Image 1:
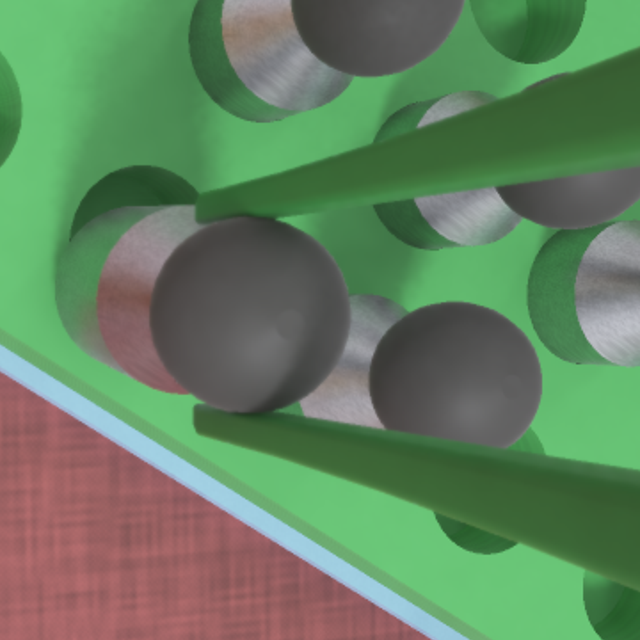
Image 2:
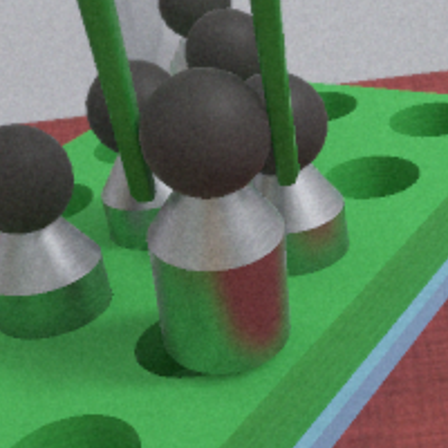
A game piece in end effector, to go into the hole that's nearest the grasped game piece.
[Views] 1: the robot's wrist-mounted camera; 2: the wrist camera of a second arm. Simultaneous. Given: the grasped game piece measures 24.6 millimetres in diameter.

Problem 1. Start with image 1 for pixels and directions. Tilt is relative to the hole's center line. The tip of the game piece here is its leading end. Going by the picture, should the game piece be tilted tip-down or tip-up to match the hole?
tip-down
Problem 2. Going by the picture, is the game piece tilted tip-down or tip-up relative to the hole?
tip-up
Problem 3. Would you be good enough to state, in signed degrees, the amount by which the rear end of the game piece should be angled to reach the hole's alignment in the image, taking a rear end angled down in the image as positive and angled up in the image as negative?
-4°
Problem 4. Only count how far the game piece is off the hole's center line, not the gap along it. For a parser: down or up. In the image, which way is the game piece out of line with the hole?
down
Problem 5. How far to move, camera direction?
3.8 mm away from the camera.
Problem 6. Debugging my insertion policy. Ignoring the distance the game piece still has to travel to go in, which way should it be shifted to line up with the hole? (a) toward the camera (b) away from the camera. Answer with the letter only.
b
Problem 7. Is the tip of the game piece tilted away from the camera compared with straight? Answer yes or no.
yes
